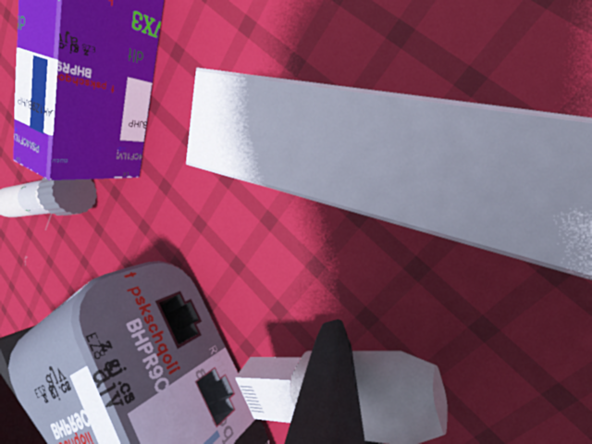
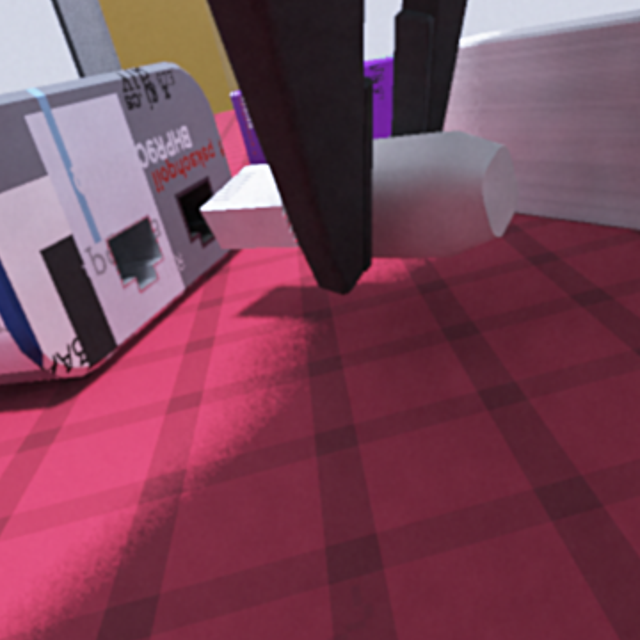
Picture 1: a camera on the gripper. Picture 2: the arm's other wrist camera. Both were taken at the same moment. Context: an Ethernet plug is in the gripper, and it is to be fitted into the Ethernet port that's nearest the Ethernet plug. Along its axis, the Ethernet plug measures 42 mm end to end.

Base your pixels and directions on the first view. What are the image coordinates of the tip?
(251, 387)

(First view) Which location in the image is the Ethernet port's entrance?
(215, 396)

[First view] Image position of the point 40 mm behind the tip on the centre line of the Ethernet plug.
(430, 398)

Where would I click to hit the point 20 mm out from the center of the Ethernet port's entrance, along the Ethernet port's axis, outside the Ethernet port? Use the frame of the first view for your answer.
(269, 376)

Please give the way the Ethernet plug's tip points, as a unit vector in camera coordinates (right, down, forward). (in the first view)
[-0.86, 0.17, 0.49]

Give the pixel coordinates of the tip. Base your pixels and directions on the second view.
(233, 207)

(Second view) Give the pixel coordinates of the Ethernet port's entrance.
(136, 249)

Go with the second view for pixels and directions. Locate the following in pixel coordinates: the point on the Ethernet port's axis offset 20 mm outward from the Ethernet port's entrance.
(255, 231)

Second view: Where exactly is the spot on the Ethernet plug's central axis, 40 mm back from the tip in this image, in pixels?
(487, 191)

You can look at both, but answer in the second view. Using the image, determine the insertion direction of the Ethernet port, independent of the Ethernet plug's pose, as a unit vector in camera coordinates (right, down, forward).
[-0.97, 0.11, 0.23]

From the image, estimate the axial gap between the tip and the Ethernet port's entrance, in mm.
17.5 mm

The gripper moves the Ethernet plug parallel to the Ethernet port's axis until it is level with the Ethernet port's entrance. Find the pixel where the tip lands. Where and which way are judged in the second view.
(128, 224)

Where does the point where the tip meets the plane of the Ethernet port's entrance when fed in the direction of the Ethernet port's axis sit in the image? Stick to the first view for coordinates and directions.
(204, 403)

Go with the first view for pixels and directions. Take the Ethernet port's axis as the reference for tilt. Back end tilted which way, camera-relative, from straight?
Away from the camera.

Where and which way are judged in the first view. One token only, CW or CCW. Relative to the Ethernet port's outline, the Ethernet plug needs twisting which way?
CW

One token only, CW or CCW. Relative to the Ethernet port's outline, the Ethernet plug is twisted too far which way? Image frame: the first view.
CCW

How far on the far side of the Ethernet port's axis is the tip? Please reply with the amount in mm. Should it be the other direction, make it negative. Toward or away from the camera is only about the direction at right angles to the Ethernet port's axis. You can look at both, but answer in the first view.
-3.9

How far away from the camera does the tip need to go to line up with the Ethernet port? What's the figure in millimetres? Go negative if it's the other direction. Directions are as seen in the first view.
3.9

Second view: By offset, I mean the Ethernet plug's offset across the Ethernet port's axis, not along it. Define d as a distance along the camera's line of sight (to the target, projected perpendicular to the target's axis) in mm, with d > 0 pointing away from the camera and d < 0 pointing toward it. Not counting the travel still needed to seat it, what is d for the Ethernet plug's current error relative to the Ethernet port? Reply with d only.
-0.6

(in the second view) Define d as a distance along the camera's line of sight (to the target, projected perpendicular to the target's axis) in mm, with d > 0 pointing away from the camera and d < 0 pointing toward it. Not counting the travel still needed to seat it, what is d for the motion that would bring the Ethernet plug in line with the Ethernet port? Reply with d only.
0.6

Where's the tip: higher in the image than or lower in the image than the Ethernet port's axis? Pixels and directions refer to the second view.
Higher

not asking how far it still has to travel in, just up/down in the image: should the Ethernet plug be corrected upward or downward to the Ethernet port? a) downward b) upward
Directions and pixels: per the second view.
a
